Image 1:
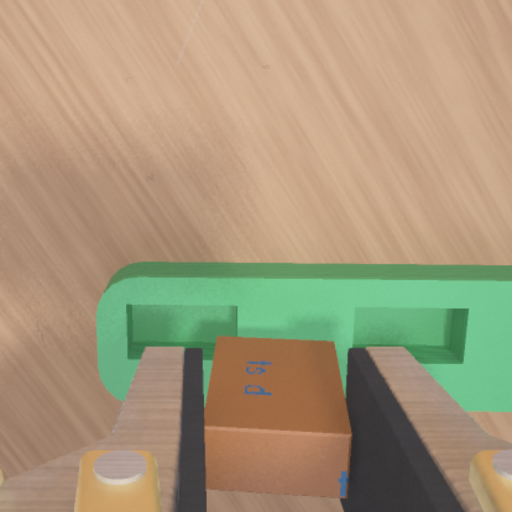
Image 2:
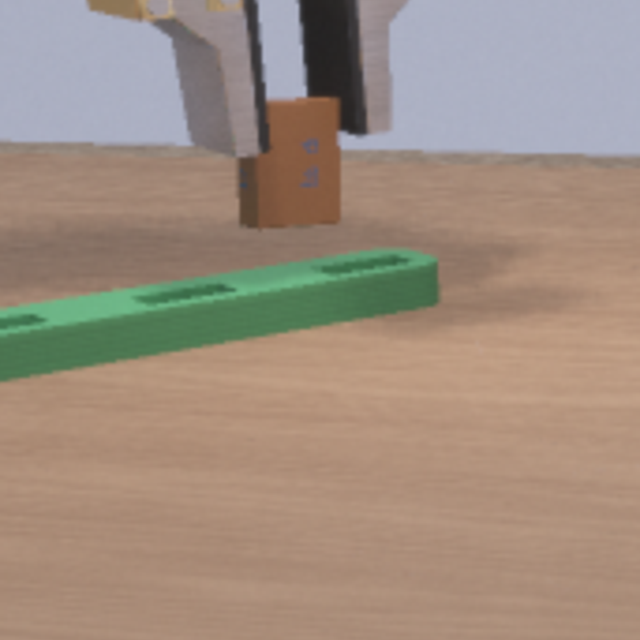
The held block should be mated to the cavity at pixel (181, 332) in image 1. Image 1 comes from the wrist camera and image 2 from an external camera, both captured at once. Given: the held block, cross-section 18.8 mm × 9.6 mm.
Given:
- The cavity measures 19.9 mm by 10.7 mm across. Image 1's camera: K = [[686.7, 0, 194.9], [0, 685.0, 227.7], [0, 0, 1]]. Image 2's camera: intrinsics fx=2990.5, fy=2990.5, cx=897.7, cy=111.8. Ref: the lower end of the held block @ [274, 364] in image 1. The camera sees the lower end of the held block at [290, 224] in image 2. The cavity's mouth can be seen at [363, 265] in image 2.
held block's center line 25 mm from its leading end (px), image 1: [274, 457]
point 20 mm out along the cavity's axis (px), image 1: [174, 385]
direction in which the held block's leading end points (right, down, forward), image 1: [0.11, -0.30, 0.95]
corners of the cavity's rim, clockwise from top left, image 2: [309, 268], [393, 255], [416, 261], [331, 275]
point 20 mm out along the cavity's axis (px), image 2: [356, 173]
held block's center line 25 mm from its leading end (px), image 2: [287, 106]
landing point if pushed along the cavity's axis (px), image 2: [293, 275]
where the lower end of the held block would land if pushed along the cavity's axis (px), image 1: [269, 337]

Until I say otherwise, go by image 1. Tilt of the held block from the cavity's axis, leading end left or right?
right

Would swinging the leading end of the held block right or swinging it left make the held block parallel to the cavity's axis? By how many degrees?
left, 4 deg

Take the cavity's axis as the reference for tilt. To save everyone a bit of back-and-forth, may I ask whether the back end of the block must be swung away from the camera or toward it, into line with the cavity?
Toward

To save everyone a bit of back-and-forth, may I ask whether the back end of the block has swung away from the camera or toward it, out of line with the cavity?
Away

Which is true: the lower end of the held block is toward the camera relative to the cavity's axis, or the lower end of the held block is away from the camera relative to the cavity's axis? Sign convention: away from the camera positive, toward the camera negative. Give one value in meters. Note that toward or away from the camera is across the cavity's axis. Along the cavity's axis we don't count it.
0.001

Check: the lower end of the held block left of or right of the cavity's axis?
right

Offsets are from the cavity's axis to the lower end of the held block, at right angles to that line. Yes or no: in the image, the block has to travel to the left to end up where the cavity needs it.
Yes

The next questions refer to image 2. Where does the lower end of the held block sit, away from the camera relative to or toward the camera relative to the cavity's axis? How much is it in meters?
toward, 0.006 m

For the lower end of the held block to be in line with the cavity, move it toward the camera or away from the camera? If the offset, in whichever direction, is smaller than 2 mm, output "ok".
away
